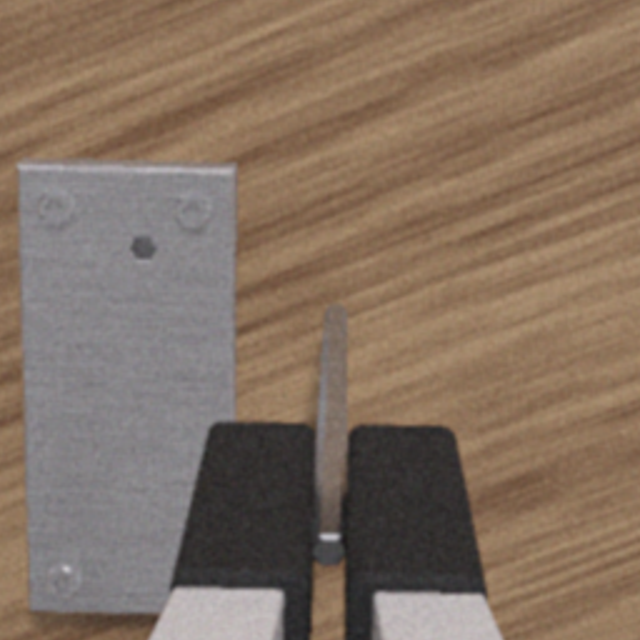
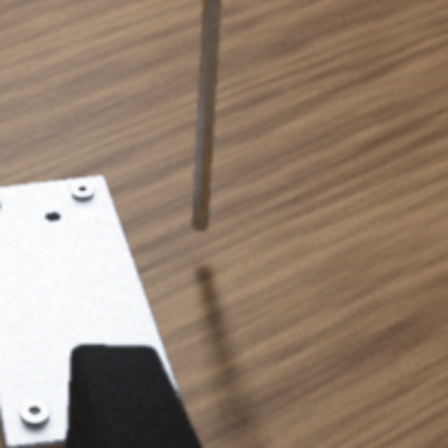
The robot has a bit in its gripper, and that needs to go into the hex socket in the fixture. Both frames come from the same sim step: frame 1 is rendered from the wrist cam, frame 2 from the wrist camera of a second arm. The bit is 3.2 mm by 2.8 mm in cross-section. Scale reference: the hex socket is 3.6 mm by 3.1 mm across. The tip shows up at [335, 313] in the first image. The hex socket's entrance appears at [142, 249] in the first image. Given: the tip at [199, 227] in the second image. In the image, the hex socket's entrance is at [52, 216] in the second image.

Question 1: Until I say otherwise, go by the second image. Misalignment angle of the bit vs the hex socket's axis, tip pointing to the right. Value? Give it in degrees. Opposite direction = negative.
0.5
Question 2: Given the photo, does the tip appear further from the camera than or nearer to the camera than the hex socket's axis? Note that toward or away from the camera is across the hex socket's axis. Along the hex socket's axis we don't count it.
Nearer
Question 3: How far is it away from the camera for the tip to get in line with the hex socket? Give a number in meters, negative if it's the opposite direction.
0.002
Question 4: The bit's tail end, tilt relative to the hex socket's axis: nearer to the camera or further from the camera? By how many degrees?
Further, 1.6 degrees
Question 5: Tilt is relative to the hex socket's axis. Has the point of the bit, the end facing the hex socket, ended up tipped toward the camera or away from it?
Toward the camera
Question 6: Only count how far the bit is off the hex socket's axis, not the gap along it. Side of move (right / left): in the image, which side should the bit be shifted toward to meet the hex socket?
Left
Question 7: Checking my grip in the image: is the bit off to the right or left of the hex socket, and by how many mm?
Right, 28 mm
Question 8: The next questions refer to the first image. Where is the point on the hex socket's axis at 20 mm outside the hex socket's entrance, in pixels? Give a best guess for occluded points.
[120, 291]
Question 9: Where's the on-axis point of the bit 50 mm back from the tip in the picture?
[332, 447]
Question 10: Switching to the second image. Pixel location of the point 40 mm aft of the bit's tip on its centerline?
[210, 41]
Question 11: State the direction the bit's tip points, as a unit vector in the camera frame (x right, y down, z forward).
[0.08, 0.83, 0.55]
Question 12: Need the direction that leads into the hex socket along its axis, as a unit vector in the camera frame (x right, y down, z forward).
[0.08, 0.82, 0.57]
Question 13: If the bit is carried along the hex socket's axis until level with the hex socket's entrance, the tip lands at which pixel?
[199, 228]
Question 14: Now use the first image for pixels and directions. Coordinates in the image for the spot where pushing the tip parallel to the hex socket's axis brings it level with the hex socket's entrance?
[335, 313]
